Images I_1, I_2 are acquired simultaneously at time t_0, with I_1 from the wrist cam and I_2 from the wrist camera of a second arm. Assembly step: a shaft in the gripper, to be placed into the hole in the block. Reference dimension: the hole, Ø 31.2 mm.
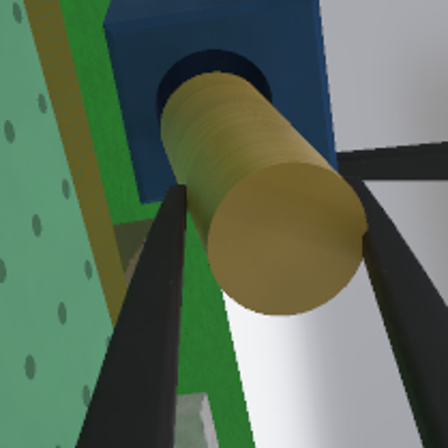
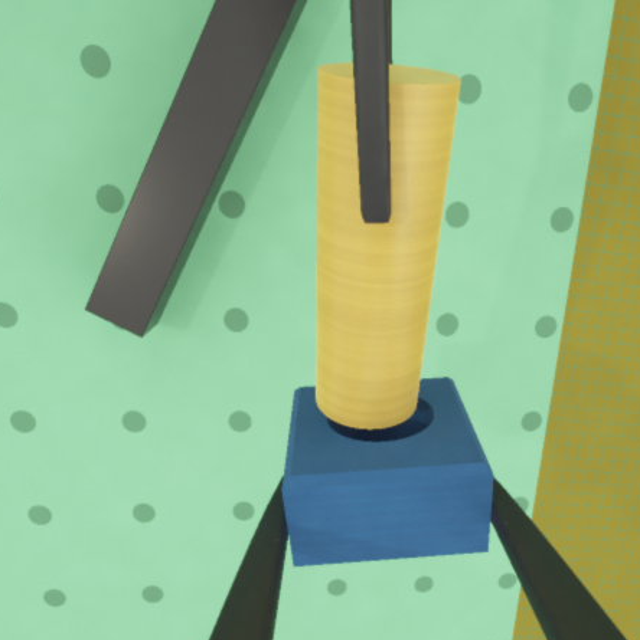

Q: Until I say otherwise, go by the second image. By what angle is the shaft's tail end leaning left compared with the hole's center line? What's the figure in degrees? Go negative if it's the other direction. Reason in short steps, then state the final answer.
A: Leading end at [366, 398]
50 mm back along its center line: [379, 222]
If it were straight, that would be at [356, 215]
The difference has a component of 22.3 px right
At about 4.19 px/mm, that's 22.3 / 4.19 = 5.3 mm
Its tail end leans asin(5.3 / 50) = 6° that way, so its leading end points left
Final answer: -6

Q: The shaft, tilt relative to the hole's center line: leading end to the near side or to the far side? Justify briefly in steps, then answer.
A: If it were straight, the shaft would be seen about 63° from end-on
It's seen about 55° from end-on
Its tail end leans 63 - 55 = 8° to the near side, so its leading end points to the far side
Final answer: Far side
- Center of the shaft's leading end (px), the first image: [215, 126]
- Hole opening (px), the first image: [214, 105]
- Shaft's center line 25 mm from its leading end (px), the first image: [232, 152]
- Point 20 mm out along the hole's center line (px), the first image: [216, 134]
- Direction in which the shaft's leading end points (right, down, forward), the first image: [-0.22, -0.25, 0.94]
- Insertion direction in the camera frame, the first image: [-0.09, -0.37, 0.92]
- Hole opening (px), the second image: [380, 414]
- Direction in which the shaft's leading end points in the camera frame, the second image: [-0.06, 0.79, 0.61]
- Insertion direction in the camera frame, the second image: [0.05, 0.87, 0.50]
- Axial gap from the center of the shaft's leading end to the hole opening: 5.4 mm
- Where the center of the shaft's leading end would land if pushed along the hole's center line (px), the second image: [367, 414]
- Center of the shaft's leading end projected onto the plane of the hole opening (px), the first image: [215, 118]
